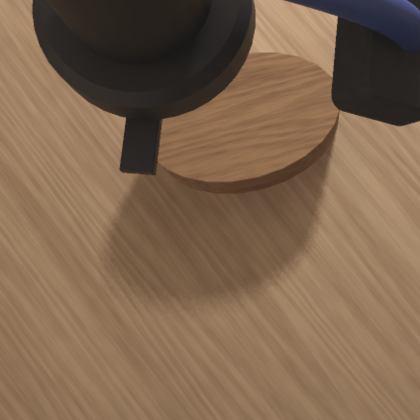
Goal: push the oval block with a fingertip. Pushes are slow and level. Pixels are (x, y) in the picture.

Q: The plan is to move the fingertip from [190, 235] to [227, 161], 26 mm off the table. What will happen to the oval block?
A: It slides along with almost no turn.
